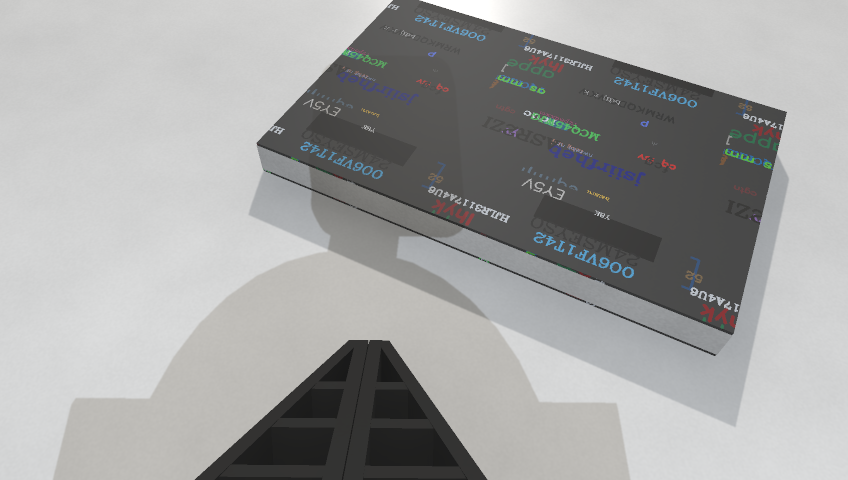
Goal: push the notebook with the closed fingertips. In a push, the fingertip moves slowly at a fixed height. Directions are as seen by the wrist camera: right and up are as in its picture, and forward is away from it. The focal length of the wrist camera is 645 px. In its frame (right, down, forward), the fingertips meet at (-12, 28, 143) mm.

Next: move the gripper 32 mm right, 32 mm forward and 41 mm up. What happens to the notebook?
It slides along with almost no turn.

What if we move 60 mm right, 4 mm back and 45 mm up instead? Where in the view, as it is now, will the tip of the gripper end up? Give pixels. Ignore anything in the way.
(647, 160)
